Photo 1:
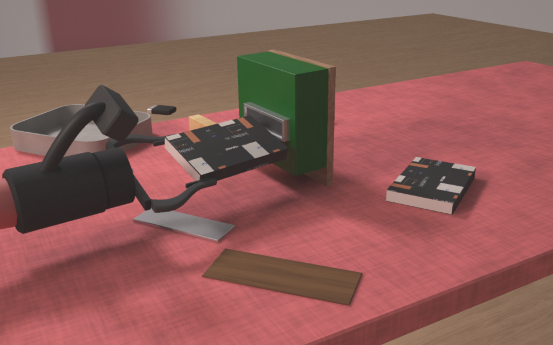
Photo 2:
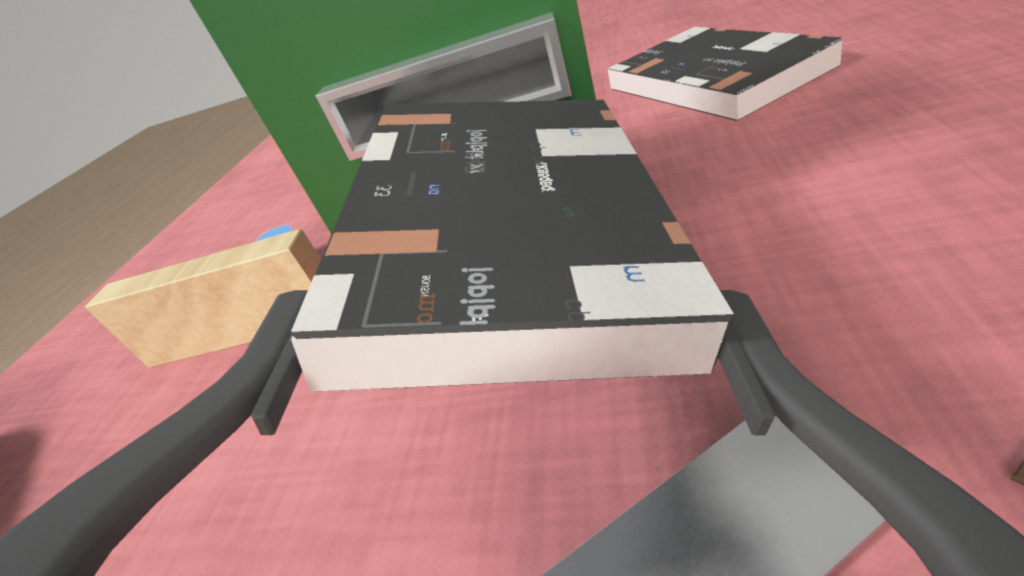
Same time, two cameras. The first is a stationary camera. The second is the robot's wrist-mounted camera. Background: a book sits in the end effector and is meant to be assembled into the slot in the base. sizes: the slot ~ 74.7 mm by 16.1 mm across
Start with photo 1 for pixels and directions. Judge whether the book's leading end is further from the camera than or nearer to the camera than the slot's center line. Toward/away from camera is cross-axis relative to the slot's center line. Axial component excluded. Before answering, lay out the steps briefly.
Photo 1: tip at [268, 136], slot at [262, 121]
Photo 2: tip at [496, 122], slot at [443, 96]
Let g be the gap along the axis, d the offset away from photo 1's camera, and s the offset downward in photo 1
s ≈ 17.5 mm
In photo 1 it looks -2.7 mm out along the axis: 0.86 g + 0.51 d - 0.01 s = -2.7
In photo 2 it looks 1.3 mm out along the axis: 0.33 g + 0.83 d + 0.45 s = 1.3
Solving: g = 2.3 mm, d = -8.8 mm
So: nearer
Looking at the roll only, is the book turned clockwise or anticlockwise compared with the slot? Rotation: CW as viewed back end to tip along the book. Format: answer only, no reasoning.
clockwise
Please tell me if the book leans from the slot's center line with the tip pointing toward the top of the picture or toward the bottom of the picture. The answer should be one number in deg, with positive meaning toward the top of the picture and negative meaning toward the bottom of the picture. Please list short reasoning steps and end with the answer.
Tip at [268, 136]
50 mm back along its center line: [231, 146]
If it were straight, that would be at [230, 145]
The difference has a component of 1.8 px toward the bottom of the picture
At about 0.91 px/mm, that's 1.8 / 0.91 = 2.0 mm
Its back end leans asin(2.0 / 50) = 2° that way, so its tip points toward the top of the picture
So: +2
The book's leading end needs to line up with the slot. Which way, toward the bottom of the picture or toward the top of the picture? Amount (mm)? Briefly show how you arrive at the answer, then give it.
Tip at [268, 136], slot at [262, 121]
Gap along the axis ≈ 2.3 mm
Pushed straight in, it lands at [269, 135]
Its miss has a component of 15.3 px toward the bottom of the picture
Scale that way ≈ 0.87 px/mm
Offset = 15.3 / 0.87 = 17.6 mm
So: up, 17.6 mm
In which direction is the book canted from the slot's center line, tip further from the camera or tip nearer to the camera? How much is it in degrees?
further, 3 degrees
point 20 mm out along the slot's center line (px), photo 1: [247, 125]
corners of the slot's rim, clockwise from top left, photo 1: [245, 107], [281, 123], [281, 137], [245, 120]
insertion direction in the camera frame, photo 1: [0.83, -0.23, 0.52]
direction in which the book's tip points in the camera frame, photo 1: [0.79, -0.26, 0.55]
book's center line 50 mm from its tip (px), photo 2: [502, 190]
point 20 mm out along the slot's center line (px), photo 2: [436, 116]
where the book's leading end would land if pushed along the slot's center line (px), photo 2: [496, 120]
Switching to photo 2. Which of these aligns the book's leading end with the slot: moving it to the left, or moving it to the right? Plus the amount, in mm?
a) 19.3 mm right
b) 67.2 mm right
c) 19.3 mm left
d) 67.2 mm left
c
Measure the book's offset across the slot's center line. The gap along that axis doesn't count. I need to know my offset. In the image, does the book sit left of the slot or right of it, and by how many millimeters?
Right of it, 19.3 mm
